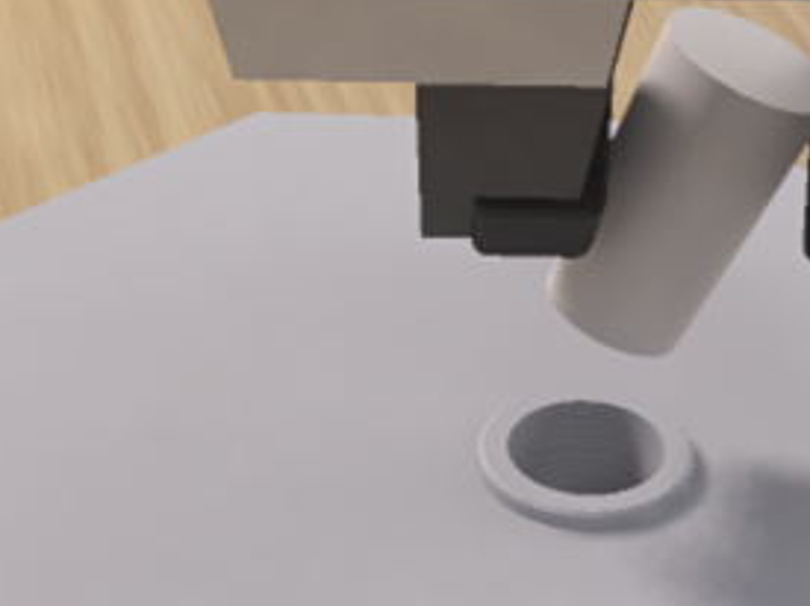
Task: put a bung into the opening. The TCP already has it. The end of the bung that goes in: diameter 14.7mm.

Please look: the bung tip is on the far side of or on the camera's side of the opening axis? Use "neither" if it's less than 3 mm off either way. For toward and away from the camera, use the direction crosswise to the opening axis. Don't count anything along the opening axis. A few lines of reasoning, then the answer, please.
Tip at [613, 310], opening at [586, 446]
Gap along the axis ≈ 13.9 mm
Pushed straight in, it lands at [599, 434]
Its miss has a component of 13.8 px away from the camera
Scale that way ≈ 6.16 px/mm
Offset = 13.8 / 6.16 = 2.2 mm
Answer: neither

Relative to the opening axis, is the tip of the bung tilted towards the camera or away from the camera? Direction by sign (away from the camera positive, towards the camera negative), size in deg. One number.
-4

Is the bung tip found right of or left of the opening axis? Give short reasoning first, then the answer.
Tip at [613, 310], opening at [586, 446]
Gap along the axis ≈ 13.9 mm
Pushed straight in, it lands at [599, 434]
Its miss has a component of 11.8 px right
Scale that way ≈ 10.35 px/mm
Offset = 11.8 / 10.35 = 1.1 mm
Answer: right

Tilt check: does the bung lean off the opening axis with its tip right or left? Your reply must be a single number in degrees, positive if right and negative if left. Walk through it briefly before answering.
Tip at [613, 310]
20 mm back along its center line: [719, 118]
If it were straight, that would be at [636, 105]
The difference has a component of 83.8 px right
At about 11.84 px/mm, that's 83.8 / 11.84 = 7.1 mm
Its back end leans asin(7.1 / 20) = 21° that way, so its tip points left
Answer: -21

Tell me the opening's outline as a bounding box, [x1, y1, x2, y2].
[506, 400, 665, 495]

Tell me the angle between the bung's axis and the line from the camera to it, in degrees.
64
